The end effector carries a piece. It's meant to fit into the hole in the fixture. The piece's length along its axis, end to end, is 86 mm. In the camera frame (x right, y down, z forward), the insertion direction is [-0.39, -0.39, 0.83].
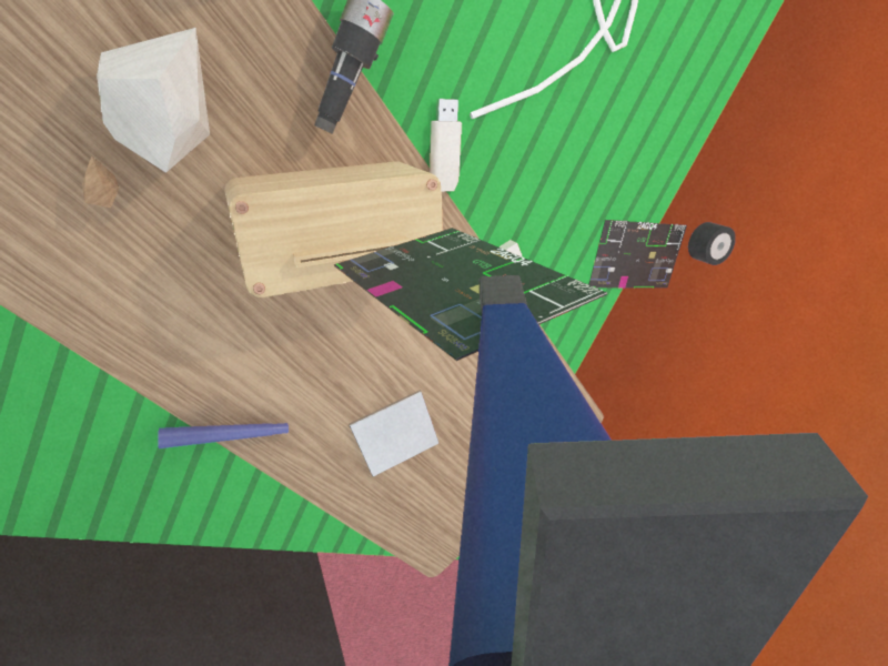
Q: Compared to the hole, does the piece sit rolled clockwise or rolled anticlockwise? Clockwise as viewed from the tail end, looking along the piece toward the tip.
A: anticlockwise
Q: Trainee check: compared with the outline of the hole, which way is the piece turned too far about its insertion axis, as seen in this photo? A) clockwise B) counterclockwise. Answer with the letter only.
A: B
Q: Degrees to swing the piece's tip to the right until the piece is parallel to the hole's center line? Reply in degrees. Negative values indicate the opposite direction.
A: 8.7
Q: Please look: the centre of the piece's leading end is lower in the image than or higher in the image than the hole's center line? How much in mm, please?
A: 17 mm higher
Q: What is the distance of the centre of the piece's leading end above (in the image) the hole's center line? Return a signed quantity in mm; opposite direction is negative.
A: 17
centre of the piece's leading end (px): (396, 245)
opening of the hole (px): (355, 253)
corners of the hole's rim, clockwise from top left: (302, 260), (404, 244), (404, 246), (302, 262)
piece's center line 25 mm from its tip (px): (427, 263)
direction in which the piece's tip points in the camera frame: [-0.53, -0.38, 0.76]
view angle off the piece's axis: 31.1°
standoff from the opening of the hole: 53 mm
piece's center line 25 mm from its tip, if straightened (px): (417, 263)
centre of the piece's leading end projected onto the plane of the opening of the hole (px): (361, 218)
